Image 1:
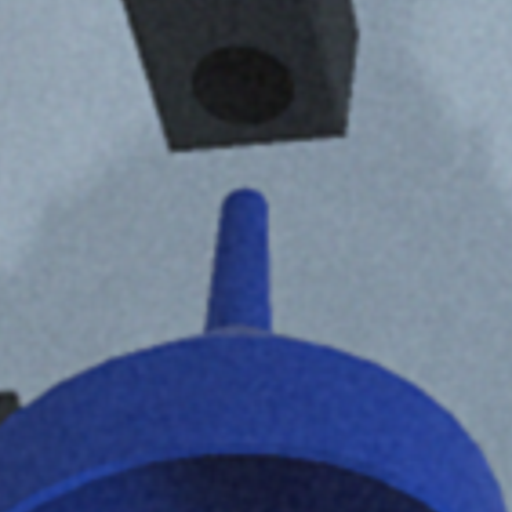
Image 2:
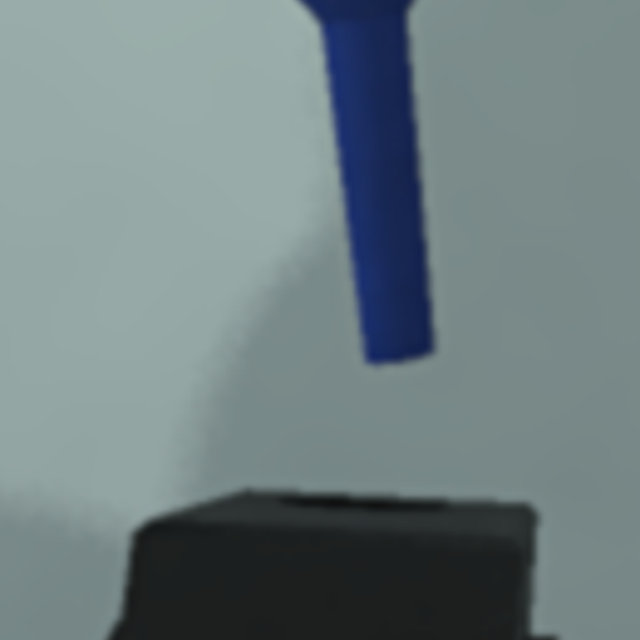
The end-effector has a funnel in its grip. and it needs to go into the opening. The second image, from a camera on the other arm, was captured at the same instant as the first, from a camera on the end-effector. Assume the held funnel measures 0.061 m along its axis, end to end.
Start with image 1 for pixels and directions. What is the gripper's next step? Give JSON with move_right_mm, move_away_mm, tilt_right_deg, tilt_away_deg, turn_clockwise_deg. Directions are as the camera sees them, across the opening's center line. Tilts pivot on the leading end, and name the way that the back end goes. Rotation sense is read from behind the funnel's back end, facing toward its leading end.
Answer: {"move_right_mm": -3.3, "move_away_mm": -9.1, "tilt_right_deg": -5, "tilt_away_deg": 15, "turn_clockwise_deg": 0}
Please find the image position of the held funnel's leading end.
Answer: [244, 208]
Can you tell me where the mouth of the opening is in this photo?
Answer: [242, 86]
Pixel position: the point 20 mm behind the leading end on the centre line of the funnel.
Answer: [238, 321]
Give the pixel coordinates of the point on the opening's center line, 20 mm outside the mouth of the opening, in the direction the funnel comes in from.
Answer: [210, 216]
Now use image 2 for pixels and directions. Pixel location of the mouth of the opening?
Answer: [366, 503]
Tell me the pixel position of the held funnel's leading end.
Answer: [400, 356]
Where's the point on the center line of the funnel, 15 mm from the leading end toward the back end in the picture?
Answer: [378, 153]
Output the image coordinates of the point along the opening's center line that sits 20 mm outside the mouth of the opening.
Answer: [395, 199]
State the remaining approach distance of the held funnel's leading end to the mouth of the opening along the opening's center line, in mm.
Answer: 9.5 mm
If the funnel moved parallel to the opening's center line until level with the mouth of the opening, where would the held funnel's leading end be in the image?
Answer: [387, 494]
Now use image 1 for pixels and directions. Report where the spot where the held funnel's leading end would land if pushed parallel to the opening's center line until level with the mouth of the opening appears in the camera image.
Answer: [257, 149]
